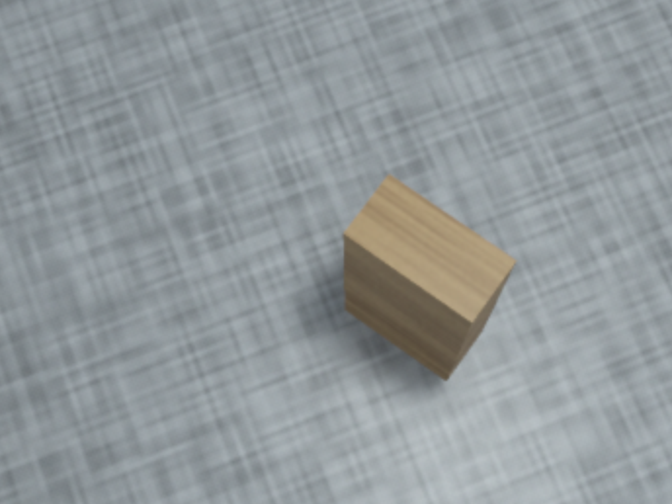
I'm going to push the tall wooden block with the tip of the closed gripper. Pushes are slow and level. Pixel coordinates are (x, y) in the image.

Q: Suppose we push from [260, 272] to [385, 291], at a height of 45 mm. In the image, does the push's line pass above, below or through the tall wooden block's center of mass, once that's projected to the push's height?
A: Through it

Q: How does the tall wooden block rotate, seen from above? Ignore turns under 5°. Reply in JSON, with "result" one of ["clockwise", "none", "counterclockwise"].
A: {"result": "none"}
